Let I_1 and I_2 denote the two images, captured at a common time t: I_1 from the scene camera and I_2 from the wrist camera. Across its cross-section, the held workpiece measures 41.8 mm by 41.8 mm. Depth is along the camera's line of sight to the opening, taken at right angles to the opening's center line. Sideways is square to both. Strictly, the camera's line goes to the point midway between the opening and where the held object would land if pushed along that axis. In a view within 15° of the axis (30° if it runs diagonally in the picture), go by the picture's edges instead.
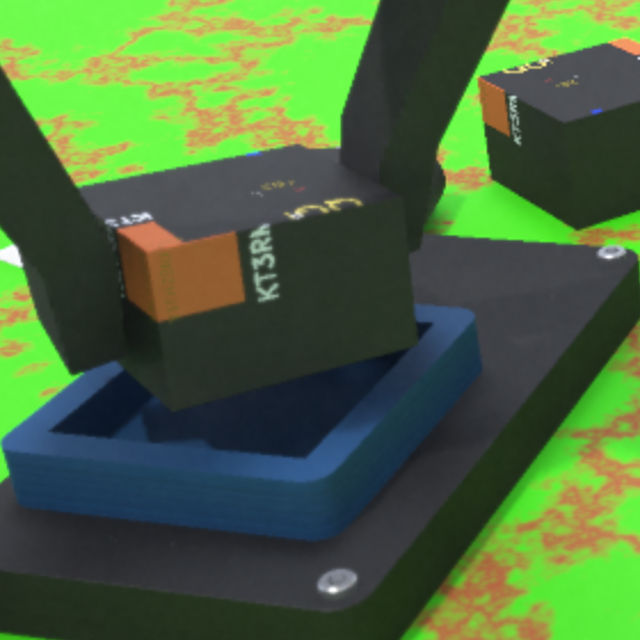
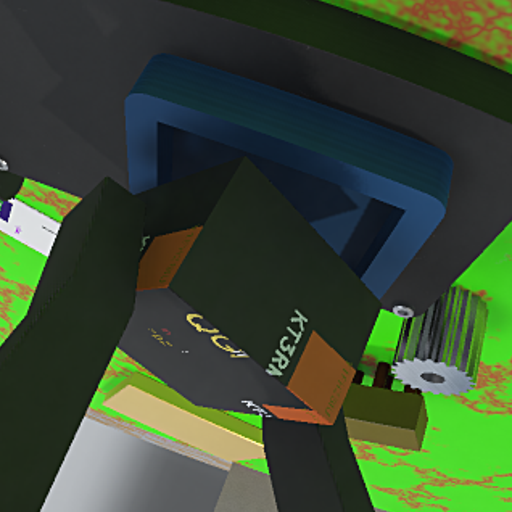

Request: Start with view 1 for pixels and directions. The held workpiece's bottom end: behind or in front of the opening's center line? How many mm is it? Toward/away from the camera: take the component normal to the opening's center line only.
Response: Behind, 1.1 mm

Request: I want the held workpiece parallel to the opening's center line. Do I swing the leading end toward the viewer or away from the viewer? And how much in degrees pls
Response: Away, 5 degrees

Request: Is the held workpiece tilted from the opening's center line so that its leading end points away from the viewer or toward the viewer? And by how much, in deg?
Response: Toward, 5 degrees

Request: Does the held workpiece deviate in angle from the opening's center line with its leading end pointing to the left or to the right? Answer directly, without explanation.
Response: Left

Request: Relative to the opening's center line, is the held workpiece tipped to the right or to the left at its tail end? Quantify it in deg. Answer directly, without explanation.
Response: Right, 3 degrees
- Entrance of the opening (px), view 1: x=250, y=375
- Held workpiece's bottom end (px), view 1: x=251, y=341
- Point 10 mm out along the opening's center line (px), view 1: x=239, y=323
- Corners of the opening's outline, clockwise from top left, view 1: x=47, y=432, x=203, y=303, x=435, y=323, x=305, y=458
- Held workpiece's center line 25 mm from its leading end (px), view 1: x=231, y=201
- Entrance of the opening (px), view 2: x=261, y=229
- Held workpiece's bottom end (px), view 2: x=245, y=248
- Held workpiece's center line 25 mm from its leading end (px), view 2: x=188, y=353
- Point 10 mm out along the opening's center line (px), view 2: x=246, y=269
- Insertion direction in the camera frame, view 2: [0.35, -0.82, 0.45]
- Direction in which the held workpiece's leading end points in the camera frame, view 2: [0.45, -0.78, 0.44]
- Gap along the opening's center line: 5.7 mm
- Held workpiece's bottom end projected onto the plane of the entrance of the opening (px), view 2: x=254, y=225
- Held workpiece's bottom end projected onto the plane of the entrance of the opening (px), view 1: x=257, y=370

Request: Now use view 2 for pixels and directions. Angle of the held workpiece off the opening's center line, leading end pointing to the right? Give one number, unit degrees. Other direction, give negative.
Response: 6

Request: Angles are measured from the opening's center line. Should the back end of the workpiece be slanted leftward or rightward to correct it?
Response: It should be slanted rightward.
